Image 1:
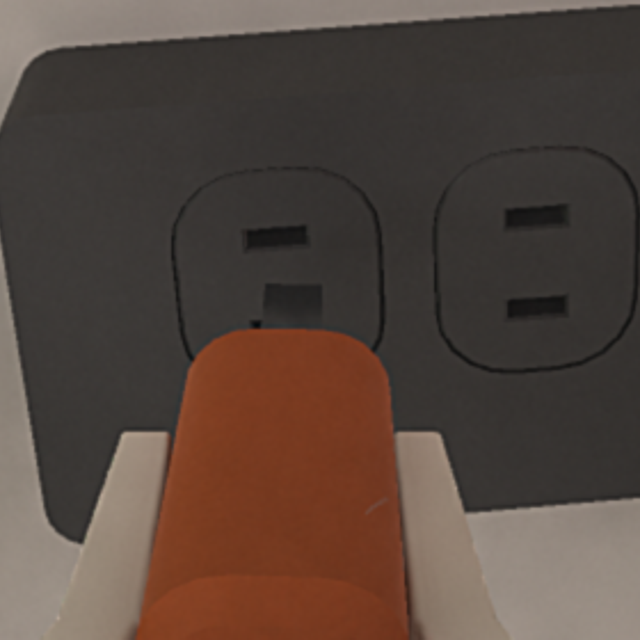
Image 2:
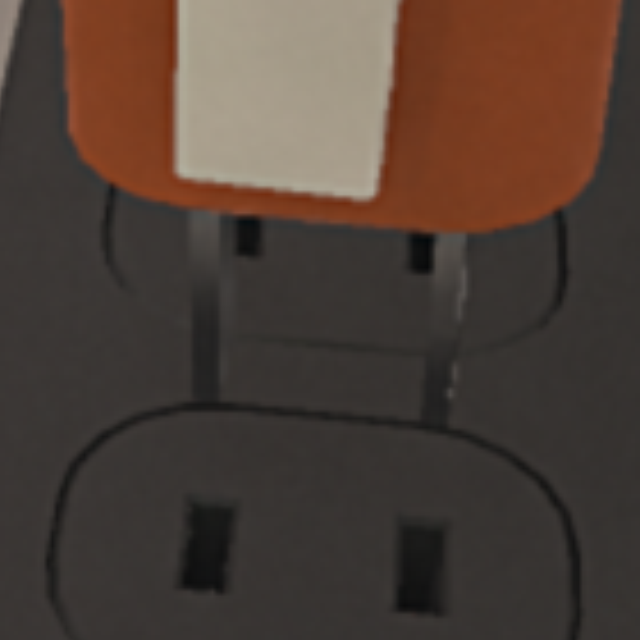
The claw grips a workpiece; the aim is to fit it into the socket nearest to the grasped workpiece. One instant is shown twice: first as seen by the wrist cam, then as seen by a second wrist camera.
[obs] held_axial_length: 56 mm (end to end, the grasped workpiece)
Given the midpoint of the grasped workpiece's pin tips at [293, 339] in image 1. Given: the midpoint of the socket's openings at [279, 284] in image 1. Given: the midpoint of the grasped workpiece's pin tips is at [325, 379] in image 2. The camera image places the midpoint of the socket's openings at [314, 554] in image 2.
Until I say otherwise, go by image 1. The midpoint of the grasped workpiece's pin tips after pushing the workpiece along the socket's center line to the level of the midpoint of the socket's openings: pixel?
[288, 279]
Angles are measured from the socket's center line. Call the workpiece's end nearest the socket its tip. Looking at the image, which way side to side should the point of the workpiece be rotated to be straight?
Left
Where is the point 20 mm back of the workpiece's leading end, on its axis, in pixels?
[287, 447]
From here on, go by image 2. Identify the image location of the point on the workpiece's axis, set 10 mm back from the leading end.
[331, 246]
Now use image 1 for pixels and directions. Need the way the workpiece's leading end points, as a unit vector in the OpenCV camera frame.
[0.01, -0.28, 0.96]
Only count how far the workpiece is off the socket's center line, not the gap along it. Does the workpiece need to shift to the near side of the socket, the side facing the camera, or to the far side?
far
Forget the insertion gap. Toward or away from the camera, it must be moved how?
Away from the camera
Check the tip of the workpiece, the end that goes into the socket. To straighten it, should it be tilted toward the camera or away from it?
Toward the camera
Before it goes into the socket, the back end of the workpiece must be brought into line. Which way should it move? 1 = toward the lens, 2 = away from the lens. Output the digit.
2
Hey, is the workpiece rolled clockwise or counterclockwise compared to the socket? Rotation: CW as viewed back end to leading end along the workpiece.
Clockwise
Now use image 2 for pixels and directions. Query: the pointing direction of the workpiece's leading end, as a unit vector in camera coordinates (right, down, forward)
[0.04, 0.67, 0.74]
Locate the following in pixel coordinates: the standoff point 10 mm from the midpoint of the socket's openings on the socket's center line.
[331, 430]
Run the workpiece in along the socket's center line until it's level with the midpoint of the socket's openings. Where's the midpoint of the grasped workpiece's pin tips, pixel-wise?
[304, 539]
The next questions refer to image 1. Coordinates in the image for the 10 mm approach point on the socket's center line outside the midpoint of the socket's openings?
[282, 331]
